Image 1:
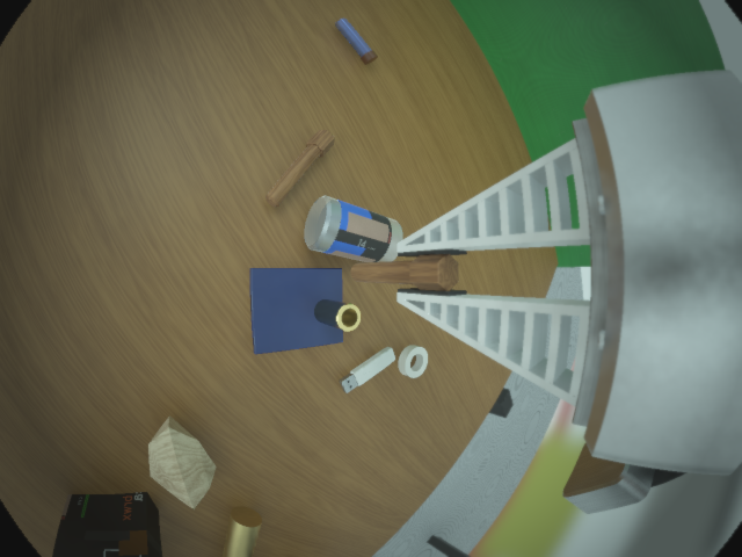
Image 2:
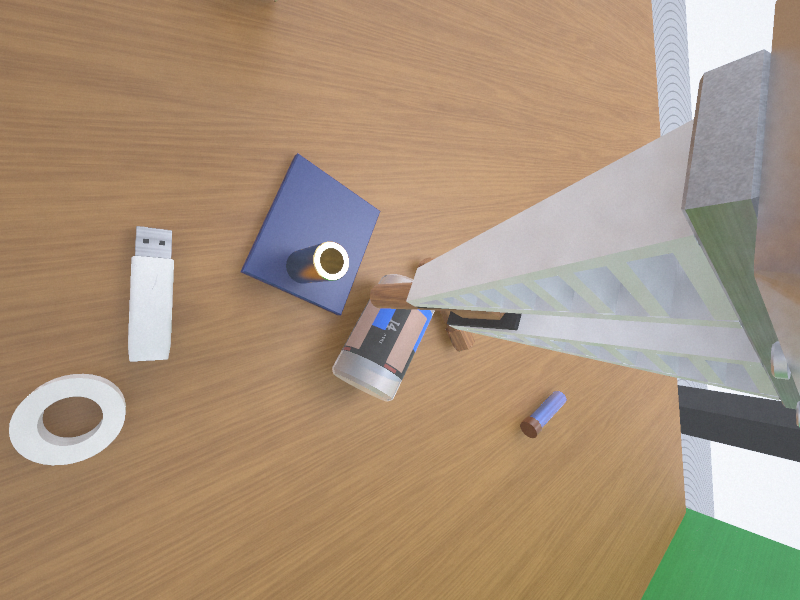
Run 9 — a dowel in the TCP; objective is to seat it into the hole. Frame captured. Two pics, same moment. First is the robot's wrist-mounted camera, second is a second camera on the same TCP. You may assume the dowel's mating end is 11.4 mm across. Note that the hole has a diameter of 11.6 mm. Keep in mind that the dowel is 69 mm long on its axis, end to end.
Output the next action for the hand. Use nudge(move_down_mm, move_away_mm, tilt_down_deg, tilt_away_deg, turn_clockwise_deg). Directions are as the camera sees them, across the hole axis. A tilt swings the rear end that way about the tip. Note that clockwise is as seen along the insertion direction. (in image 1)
nudge(27.7, -0.5, 0, 0, 0)
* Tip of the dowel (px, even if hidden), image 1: [357, 272]
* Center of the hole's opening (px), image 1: [349, 317]
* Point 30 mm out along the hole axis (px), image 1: [380, 325]
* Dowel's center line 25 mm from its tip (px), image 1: [383, 272]
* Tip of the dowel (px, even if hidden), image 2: [378, 296]
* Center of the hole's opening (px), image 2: [332, 261]
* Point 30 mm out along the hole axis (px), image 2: [369, 254]
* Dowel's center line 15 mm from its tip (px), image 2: [397, 296]
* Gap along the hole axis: 1.5 mm
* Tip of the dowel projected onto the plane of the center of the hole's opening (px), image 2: [376, 296]
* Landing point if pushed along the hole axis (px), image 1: [355, 272]
